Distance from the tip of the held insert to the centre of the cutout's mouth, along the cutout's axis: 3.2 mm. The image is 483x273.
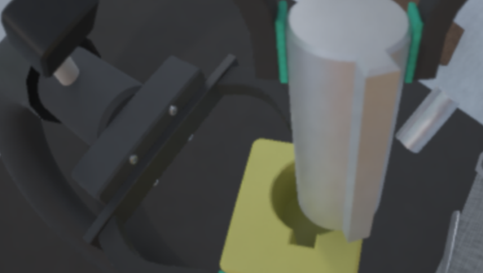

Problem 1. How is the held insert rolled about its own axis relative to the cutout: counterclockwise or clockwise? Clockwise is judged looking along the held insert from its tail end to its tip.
Counterclockwise

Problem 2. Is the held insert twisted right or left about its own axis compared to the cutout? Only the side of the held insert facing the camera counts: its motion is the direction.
Right

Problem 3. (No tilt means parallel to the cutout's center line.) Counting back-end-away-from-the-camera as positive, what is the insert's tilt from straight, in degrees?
11 degrees

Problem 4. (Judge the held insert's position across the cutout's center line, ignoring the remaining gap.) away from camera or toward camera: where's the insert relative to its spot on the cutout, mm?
toward camera, 2.3 mm

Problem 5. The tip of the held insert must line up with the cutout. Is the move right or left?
Left

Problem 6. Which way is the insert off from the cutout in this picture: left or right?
right

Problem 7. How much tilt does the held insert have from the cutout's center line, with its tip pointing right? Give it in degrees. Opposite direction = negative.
-1

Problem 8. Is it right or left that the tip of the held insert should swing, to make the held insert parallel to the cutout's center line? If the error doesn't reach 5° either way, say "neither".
neither

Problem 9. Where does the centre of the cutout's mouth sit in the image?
[312, 194]

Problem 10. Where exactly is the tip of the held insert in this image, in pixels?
[339, 195]

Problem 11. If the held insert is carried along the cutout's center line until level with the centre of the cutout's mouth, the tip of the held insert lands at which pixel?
[338, 198]

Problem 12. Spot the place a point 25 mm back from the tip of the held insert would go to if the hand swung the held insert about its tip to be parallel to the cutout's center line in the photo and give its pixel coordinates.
[340, 171]
